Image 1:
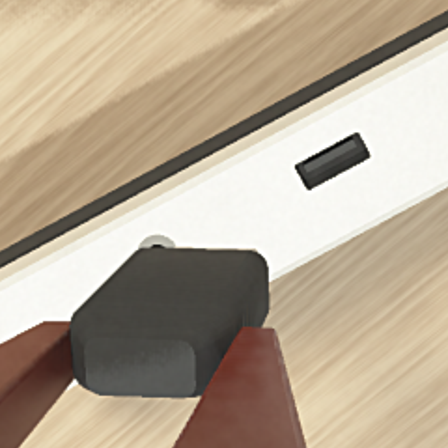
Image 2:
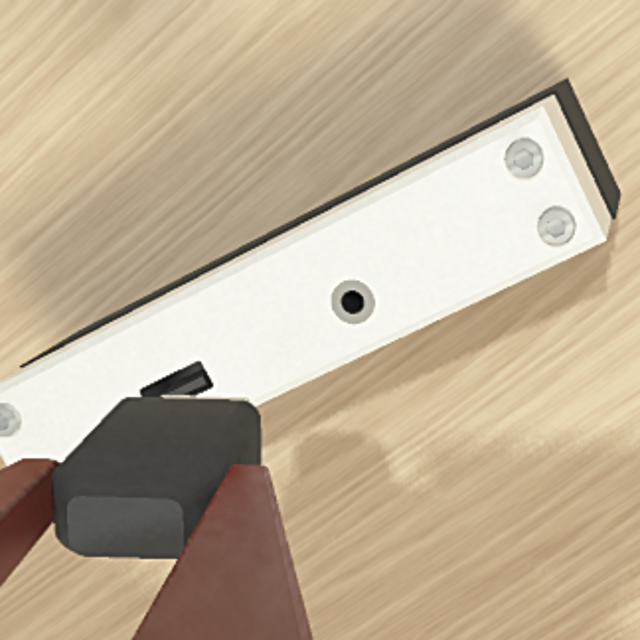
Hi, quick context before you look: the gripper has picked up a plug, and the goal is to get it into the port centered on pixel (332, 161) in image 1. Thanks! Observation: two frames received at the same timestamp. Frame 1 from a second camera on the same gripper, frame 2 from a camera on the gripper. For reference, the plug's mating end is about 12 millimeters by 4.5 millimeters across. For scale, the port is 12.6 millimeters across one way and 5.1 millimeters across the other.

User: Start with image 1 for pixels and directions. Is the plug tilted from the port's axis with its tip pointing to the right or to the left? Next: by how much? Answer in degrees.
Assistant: 8° right

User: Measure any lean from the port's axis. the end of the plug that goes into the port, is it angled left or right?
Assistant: right

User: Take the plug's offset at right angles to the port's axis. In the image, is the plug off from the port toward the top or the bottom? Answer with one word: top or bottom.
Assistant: bottom

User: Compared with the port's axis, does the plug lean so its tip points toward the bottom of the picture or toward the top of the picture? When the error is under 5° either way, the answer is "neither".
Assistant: neither

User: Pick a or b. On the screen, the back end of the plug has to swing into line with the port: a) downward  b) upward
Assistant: b

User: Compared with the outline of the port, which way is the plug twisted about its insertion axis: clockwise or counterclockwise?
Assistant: It's twisted clockwise.
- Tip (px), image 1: (216, 262)
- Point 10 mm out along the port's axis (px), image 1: (335, 169)
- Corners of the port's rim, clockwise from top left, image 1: (292, 165), (358, 130), (372, 157), (307, 191)
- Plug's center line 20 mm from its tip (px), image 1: (188, 302)
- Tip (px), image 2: (205, 411)
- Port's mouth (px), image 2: (176, 388)
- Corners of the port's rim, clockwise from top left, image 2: (137, 389), (199, 359), (215, 386), (152, 416)
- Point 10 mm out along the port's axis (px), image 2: (155, 406)
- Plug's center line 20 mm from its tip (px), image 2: (175, 455)
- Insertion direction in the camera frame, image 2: [0.17, -0.35, 0.92]
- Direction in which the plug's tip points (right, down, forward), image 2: [0.03, -0.31, 0.95]
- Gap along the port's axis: 38 mm
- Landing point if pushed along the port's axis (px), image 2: (281, 340)
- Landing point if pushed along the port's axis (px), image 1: (226, 214)

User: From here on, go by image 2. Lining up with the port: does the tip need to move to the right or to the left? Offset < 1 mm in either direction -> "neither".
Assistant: Left

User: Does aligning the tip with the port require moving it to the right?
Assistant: No

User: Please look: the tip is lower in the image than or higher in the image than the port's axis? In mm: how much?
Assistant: 9 mm higher

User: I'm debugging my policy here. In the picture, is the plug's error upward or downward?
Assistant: Upward

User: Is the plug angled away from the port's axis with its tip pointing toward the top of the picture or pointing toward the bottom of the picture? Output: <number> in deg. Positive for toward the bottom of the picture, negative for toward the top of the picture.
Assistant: 2
